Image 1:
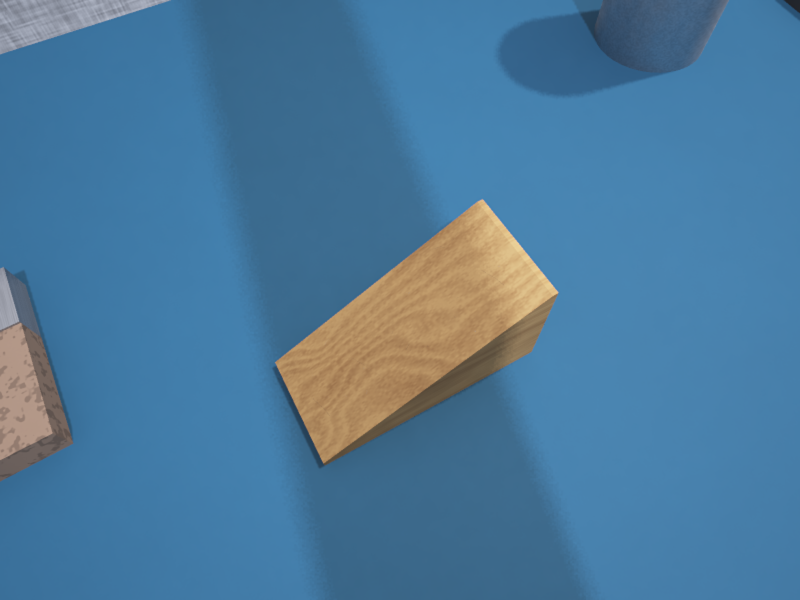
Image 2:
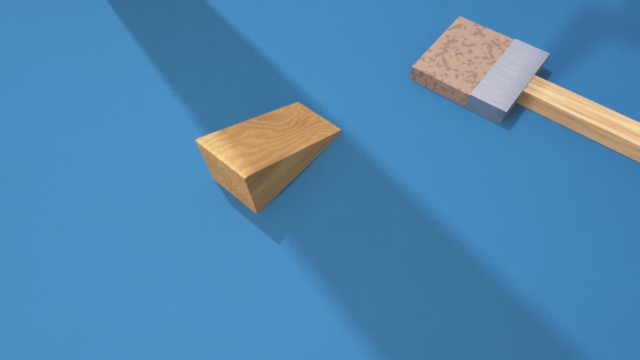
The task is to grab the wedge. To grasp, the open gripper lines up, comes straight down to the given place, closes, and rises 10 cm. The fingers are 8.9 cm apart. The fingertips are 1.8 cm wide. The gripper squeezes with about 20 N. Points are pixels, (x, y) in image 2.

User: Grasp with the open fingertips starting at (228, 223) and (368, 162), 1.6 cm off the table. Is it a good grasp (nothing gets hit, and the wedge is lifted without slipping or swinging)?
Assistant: No
